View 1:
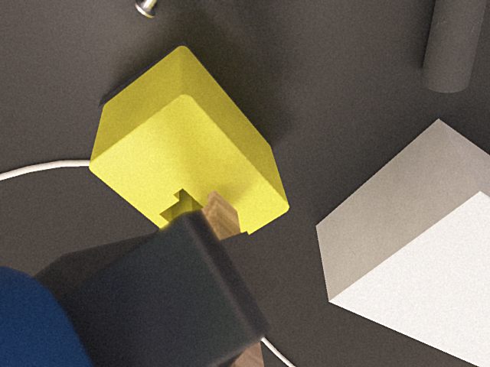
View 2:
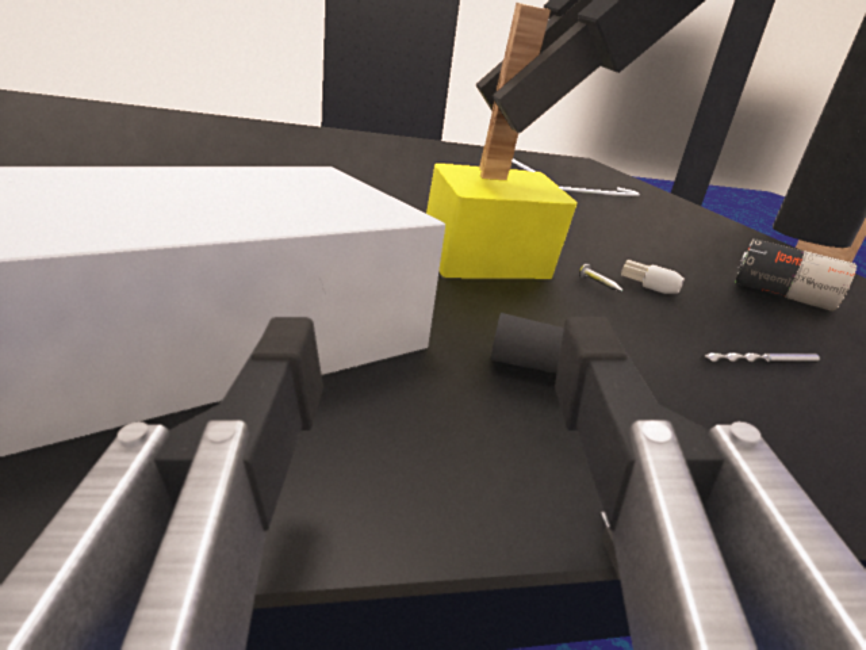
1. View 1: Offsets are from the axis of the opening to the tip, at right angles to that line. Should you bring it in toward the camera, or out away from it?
Out away from it

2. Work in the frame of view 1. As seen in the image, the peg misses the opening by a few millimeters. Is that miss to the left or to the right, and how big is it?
To the right, 13.7 mm
